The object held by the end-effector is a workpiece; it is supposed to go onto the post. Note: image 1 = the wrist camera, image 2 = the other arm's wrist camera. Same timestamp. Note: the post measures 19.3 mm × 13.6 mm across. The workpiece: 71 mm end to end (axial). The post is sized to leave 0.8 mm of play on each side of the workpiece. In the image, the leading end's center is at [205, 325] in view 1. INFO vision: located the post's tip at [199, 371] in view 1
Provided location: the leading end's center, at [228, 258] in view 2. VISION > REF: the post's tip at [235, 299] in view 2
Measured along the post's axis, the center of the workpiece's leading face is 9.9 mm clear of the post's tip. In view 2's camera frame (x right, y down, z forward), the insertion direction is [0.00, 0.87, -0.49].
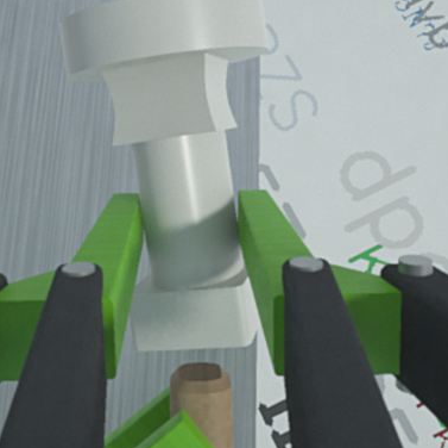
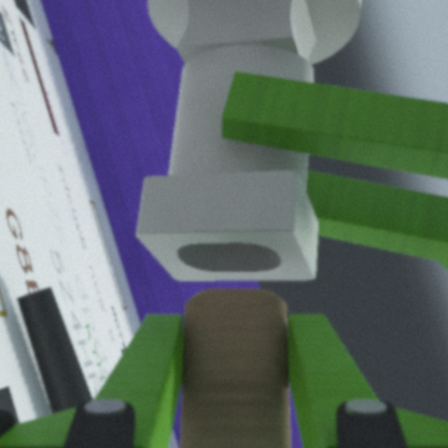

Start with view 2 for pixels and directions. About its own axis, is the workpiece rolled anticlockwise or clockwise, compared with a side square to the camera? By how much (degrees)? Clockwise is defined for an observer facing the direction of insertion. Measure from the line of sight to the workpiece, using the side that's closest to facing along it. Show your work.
Across its leading end, its midline runs from [155, 259] to [306, 256]
Square to the camera, that would run from [150, 250] to [306, 265]
So it's rolled about 17° clockwise
=> 17 degrees clockwise
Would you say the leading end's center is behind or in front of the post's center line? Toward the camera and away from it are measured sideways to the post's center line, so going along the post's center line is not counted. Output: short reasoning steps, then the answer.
View 2: leading end at [228, 258], post at [235, 299]
View 1: leading end at [205, 325], post at [199, 371]
Let g be the gap along the axis, d the offset away from view 2's camera, and s the offset to the right in view 2
s ≈ -1.3 mm
In view 2 it looks 8.2 mm out along the axis: 0.9 g - 0.43 d = 8.2
In view 1 it looks 1.7 mm across the axis (right is positive): 1.0 d + 0.01 s = 1.7
Solving: g = 9.9 mm, d = 1.7 mm
=> behind
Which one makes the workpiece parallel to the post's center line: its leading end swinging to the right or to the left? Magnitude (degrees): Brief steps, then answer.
Leading end at [228, 258]
50 mm back along its center line: [249, 49]
If it were straight, that would be at [229, 65]
The difference has a component of 19.5 px to the right
At about 4.43 px/mm, that's 19.5 / 4.43 = 4.4 mm
Its back end leans asin(4.4 / 50) = 5° that way, so its leading end points to the left
=> 5 degrees right
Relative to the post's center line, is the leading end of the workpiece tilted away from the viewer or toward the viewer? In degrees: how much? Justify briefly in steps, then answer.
Leading end at [228, 258]
50 mm back along its center line: [249, 49]
If it were straight, that would be at [229, 65]
The difference has a component of 17.6 px toward the viewer
At about 3.05 px/mm, that's 17.6 / 3.05 = 5.8 mm
Its back end leans asin(5.8 / 50) = 7° that way, so its leading end points away from the viewer
=> 7 degrees away
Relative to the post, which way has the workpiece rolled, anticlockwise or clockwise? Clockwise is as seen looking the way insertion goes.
clockwise
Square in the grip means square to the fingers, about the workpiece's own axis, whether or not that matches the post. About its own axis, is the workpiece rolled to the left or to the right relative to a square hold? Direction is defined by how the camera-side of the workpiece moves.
left
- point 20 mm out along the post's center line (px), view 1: [197, 281]
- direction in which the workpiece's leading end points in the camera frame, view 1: [0.14, 0.99, 0.03]
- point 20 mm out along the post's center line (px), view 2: [235, 210]
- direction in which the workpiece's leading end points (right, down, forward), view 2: [-0.09, 0.92, -0.38]
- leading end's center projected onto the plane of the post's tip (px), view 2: [228, 303]
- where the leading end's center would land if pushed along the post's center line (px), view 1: [207, 369]
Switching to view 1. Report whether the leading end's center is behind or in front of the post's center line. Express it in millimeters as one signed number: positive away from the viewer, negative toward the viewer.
1.4
